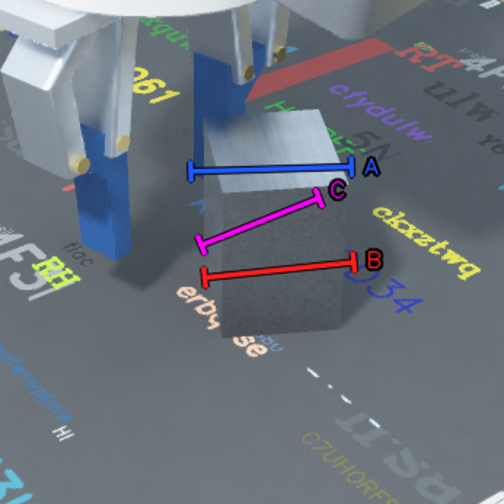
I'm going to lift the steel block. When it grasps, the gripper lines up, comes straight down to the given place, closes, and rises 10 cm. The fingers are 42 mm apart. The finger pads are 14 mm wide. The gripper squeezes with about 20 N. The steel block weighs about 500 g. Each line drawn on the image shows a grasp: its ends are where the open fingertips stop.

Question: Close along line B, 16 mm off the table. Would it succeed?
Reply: Yes.
